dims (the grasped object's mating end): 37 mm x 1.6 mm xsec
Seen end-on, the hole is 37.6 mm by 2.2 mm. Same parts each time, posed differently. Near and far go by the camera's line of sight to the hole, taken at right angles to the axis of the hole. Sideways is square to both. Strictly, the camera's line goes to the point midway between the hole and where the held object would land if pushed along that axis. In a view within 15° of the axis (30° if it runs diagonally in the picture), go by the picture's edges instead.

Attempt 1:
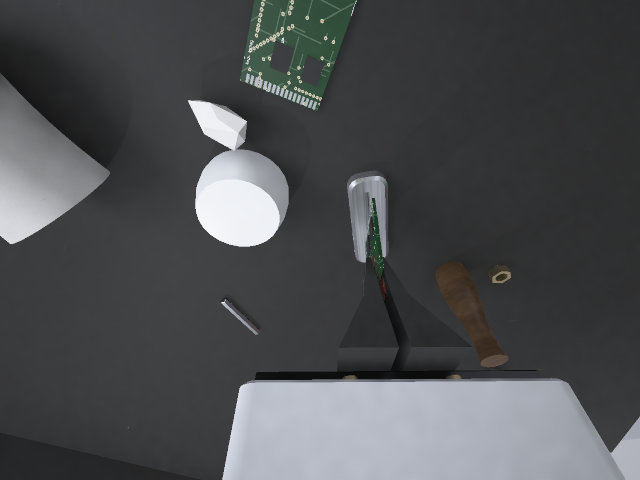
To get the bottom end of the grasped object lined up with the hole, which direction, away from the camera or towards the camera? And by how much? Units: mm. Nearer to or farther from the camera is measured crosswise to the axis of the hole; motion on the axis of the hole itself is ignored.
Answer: Away, 6.0 mm
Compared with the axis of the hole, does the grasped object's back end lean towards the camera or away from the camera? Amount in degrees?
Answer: Away, 7°
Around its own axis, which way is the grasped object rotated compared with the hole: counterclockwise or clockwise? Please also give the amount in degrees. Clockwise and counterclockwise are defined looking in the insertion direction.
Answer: Clockwise, 8°
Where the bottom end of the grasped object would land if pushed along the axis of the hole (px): (366, 211)

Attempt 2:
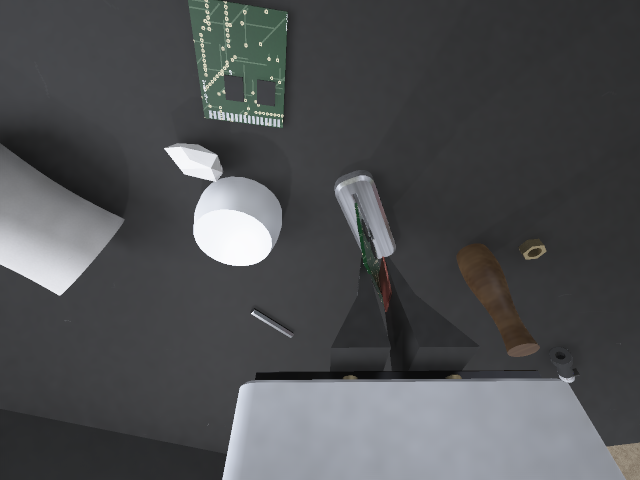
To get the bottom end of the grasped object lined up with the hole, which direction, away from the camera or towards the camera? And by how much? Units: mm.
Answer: Away, 0.1 mm
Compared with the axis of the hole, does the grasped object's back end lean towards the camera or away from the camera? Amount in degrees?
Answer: 0°
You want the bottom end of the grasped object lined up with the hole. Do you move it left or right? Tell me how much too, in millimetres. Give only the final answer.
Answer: 0.0 mm
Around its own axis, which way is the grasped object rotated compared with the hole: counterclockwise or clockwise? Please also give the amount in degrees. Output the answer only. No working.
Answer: 0°
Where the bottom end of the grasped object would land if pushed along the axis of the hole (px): (364, 218)

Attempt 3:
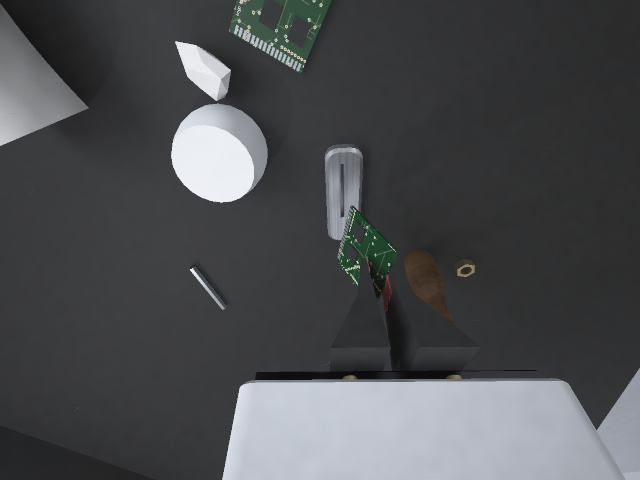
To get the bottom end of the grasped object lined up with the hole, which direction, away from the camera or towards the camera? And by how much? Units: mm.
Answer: Towards, 11.8 mm
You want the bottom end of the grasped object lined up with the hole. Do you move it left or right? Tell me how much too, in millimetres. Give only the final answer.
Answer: Right, 1.9 mm
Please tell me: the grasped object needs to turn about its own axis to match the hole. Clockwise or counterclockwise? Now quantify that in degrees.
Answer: Counterclockwise, 15°
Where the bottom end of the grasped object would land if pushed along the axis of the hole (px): (341, 209)

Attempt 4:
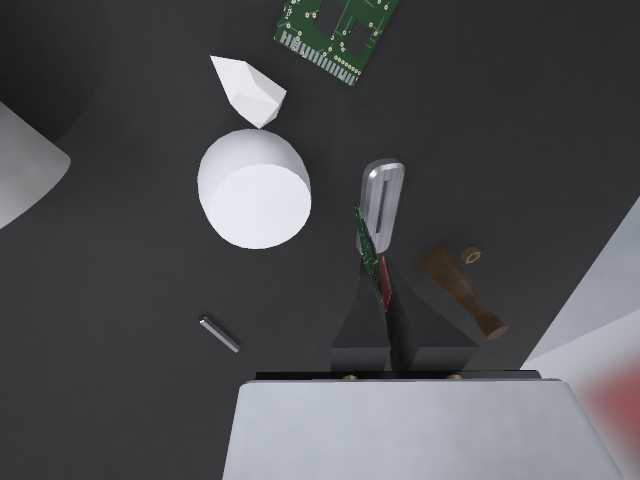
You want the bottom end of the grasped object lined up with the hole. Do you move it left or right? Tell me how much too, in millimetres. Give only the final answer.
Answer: Right, 13.1 mm
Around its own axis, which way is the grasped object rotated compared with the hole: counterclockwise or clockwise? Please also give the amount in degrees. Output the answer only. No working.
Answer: Counterclockwise, 22°
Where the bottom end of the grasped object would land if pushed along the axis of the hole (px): (362, 221)

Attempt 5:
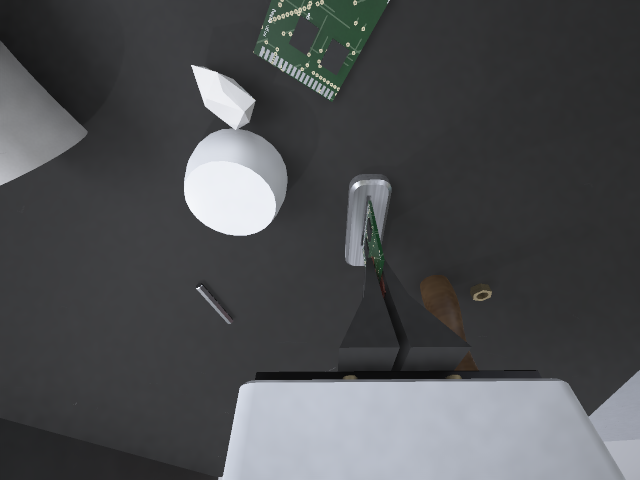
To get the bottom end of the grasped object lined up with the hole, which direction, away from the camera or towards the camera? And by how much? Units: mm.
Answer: 0.0 mm
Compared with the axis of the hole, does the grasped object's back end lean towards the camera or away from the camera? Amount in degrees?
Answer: 0°
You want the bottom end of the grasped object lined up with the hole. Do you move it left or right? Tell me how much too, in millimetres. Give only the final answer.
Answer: 0.0 mm
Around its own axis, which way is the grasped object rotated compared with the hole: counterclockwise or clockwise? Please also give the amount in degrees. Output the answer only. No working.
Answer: 0°
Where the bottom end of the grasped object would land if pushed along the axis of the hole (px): (365, 223)

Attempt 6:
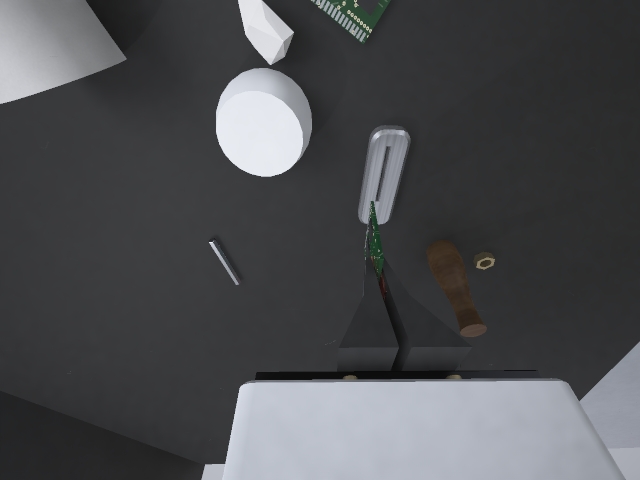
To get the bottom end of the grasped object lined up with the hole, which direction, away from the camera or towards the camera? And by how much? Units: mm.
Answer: Towards, 12.8 mm
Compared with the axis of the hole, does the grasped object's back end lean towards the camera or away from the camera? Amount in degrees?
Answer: Towards, 1°
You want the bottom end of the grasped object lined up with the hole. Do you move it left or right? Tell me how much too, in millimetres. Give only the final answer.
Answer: Right, 14.3 mm
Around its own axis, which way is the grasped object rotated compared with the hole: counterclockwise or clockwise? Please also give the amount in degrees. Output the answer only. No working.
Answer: Counterclockwise, 3°
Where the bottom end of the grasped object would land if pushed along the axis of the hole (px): (363, 198)

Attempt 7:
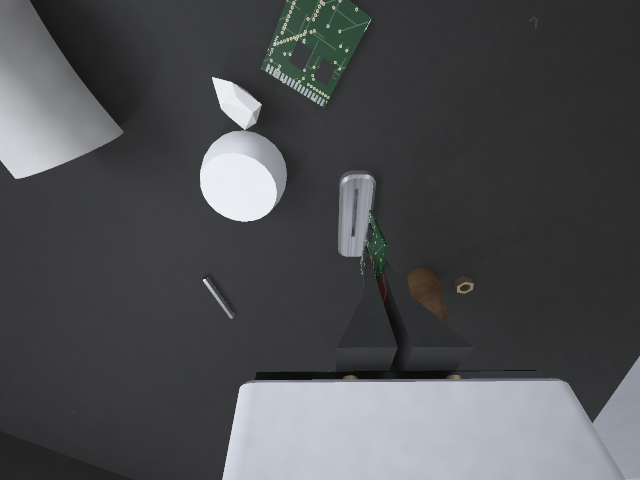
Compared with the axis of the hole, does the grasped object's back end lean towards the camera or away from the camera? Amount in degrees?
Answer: Towards, 11°
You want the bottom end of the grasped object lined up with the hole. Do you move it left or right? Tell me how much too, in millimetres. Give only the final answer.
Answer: Left, 3.7 mm
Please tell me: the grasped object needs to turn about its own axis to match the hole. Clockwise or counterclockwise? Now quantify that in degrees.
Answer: Counterclockwise, 5°
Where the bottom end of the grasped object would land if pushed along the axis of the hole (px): (360, 214)

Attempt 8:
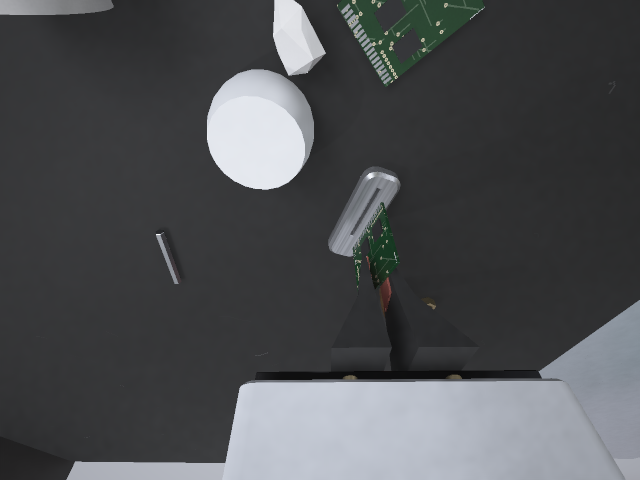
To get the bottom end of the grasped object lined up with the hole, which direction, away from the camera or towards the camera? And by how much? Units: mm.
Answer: Towards, 0.2 mm
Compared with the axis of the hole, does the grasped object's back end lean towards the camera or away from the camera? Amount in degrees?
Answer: 0°
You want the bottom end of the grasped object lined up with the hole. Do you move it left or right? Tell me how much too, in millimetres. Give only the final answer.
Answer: Left, 0.2 mm
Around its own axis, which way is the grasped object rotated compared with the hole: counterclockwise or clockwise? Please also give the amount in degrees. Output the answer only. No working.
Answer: 0°
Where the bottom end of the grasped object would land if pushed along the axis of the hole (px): (364, 214)
